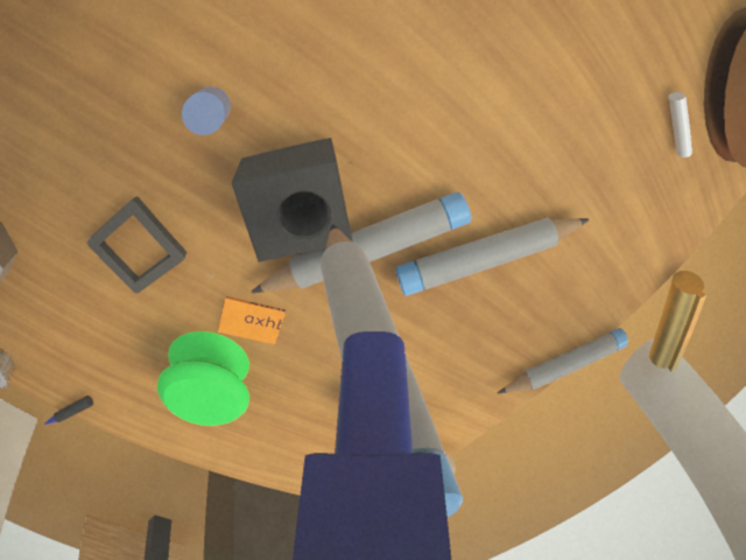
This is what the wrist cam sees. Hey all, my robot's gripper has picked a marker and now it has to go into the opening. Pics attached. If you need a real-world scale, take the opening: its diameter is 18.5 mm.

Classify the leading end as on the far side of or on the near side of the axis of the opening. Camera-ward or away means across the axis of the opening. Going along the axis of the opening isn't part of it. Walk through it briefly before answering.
Leading end at (332, 226), opening at (303, 215)
Gap along the axis ≈ 2.0 mm
Pushed straight in, it lands at (332, 223)
Its miss has a component of 10.8 px to the far side
Scale that way ≈ 2.4 px/mm
Offset = 10.8 / 2.4 = 4.5 mm
Answer: Far side
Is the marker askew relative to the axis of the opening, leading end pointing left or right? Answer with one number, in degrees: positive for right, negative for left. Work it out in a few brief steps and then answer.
Leading end at (332, 226)
50 mm back along its center line: (359, 314)
If it were straight, that would be at (346, 315)
The difference has a component of 13.2 px right
At about 3.72 px/mm, that's 13.2 / 3.72 = 3.5 mm
Its rear end leans asin(3.5 / 50) = 4° that way, so its leading end points left
Answer: -4
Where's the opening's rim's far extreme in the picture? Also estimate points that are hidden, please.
(306, 237)
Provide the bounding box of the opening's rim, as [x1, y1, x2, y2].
[279, 192, 328, 237]
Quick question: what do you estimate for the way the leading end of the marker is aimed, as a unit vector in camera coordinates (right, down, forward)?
[-0.22, -0.58, 0.78]
